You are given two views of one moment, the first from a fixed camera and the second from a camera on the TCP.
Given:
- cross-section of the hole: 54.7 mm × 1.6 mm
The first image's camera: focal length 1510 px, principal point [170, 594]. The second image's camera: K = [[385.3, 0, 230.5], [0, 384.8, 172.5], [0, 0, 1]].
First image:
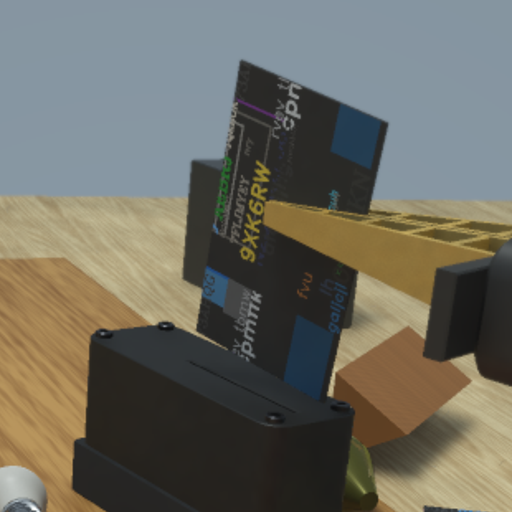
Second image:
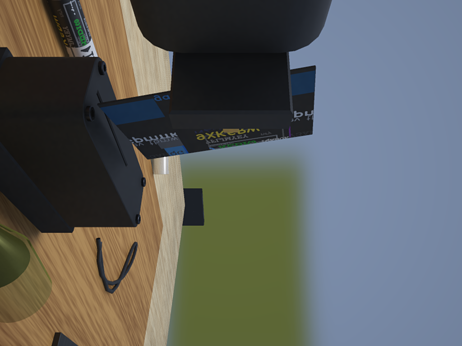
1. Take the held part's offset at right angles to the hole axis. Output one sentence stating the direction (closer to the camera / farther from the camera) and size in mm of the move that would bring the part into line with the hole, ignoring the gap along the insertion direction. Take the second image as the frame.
Move it 4.9 mm farther from the camera.
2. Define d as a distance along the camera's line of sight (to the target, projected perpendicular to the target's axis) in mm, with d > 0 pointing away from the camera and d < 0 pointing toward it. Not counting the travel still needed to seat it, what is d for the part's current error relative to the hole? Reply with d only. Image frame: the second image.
-4.9
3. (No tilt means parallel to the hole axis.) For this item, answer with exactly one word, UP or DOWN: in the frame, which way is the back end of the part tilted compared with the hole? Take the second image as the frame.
UP
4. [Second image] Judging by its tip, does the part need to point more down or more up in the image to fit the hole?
up
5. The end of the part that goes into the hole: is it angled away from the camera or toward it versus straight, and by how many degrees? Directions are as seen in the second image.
Away from the camera, 6.4°
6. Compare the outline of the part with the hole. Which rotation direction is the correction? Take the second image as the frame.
Clockwise
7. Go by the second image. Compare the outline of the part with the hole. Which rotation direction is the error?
Counterclockwise
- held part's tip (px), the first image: [258, 366]
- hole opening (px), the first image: [241, 385]
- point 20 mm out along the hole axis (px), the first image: [247, 322]
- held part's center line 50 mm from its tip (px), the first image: [288, 213]
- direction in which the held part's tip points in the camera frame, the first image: [-0.14, 0.80, 0.58]
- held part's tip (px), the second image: [125, 135]
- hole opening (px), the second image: [114, 134]
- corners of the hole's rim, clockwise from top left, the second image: [98, 92], [127, 164], [126, 167], [97, 95]
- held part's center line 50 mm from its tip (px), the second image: [232, 118]
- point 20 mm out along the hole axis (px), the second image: [156, 134]
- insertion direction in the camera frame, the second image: [-1.00, 0.00, 0.00]
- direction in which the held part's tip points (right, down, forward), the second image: [-0.98, 0.14, 0.13]
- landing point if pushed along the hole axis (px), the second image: [111, 135]
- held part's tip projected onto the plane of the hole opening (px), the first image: [256, 387]
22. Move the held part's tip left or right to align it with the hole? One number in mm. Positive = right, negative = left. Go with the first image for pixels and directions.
-4.9
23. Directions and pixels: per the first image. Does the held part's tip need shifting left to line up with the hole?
yes
